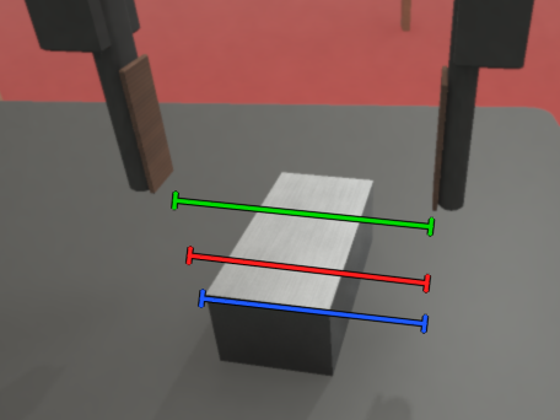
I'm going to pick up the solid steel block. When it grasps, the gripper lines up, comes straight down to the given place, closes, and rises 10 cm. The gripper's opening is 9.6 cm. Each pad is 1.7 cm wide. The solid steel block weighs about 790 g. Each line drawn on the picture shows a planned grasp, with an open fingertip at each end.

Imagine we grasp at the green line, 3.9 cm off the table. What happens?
The fingers miss it, and close on air.
